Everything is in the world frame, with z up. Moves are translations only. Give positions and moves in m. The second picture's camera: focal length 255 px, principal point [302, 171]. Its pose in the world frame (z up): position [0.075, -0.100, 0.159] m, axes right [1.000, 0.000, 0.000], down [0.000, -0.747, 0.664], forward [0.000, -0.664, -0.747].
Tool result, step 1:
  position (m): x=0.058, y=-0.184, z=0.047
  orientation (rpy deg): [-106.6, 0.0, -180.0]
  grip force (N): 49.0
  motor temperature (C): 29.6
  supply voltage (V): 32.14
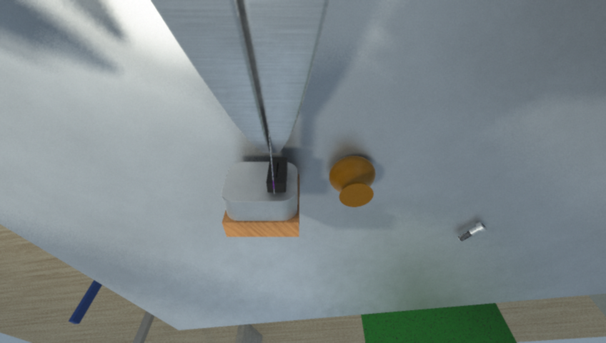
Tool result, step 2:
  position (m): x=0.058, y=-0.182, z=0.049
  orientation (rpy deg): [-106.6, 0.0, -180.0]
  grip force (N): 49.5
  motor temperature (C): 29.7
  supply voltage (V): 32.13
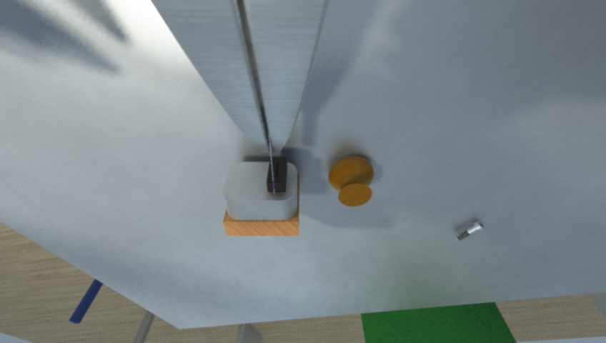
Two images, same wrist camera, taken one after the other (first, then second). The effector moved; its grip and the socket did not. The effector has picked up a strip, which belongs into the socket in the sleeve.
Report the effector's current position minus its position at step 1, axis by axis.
x=0.000, y=0.002, z=0.002
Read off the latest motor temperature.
29.7 C
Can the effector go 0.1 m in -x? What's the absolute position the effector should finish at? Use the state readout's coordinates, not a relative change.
x=-0.042, y=-0.182, z=0.049
